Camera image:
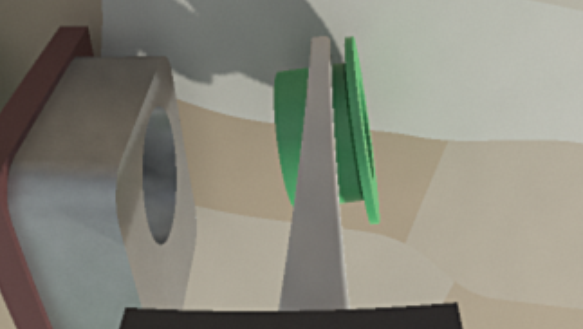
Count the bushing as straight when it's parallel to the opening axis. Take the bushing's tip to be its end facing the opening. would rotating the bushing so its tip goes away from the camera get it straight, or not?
no

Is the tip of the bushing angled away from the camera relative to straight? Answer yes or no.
yes

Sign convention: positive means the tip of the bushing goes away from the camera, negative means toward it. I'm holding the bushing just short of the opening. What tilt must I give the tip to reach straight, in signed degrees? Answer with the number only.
-4

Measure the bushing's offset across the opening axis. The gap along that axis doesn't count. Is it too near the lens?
No

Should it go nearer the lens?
Yes

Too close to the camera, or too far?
Too far.

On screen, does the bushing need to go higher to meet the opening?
No

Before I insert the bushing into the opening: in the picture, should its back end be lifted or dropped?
Dropped

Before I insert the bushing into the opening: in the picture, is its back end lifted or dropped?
Lifted

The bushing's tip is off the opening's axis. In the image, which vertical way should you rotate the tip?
Up
